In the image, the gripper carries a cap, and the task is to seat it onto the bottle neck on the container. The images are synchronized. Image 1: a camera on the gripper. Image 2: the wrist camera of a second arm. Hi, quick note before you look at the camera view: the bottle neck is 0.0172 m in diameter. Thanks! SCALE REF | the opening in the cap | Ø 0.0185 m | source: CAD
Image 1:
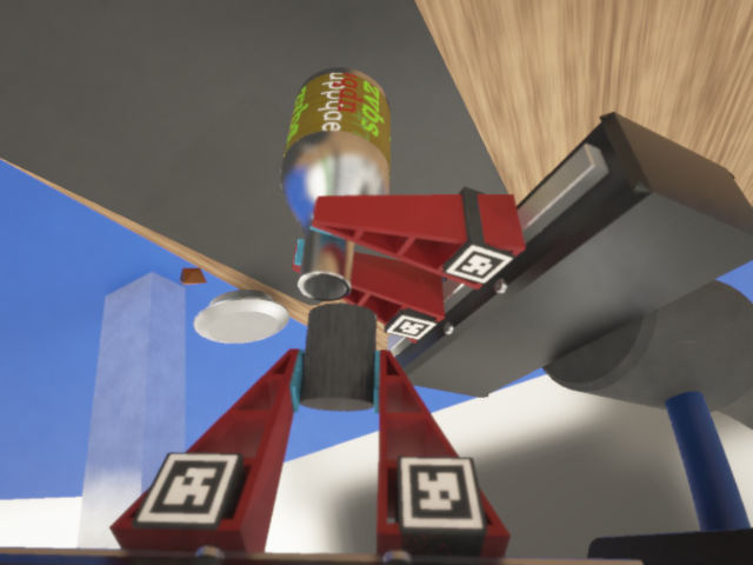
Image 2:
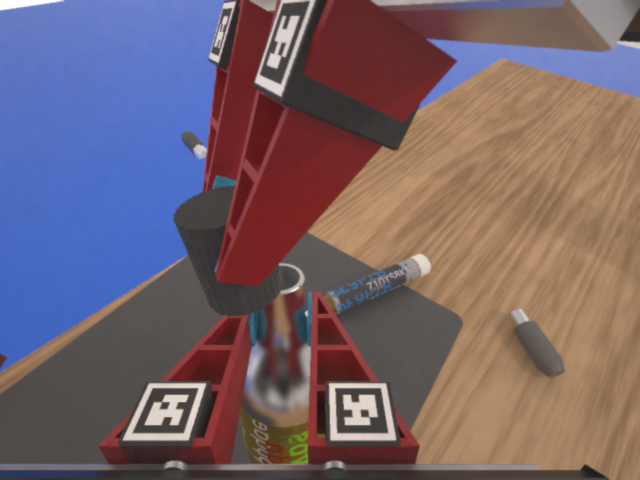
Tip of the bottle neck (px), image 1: (324, 288)
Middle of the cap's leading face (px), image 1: (342, 316)
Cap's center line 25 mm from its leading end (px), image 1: (338, 389)
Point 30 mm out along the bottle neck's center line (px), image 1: (315, 376)
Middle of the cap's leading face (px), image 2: (245, 288)
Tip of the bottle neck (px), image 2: (279, 277)
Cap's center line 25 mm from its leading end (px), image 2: (223, 220)
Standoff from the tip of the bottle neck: 3.4 mm
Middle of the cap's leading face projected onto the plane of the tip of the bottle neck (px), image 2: (246, 296)
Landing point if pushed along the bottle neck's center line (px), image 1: (343, 308)

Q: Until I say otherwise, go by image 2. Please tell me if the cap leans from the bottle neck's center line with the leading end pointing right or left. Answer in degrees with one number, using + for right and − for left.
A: 8

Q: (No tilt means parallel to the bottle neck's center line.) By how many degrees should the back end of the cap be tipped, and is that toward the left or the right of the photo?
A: 8°, toward the right.

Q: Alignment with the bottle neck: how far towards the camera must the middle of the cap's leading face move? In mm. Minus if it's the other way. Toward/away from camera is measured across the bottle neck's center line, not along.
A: -7.8

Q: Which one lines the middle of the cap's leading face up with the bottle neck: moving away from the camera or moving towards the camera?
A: Away

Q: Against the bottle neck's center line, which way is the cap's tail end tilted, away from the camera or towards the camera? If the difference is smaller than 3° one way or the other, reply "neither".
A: neither
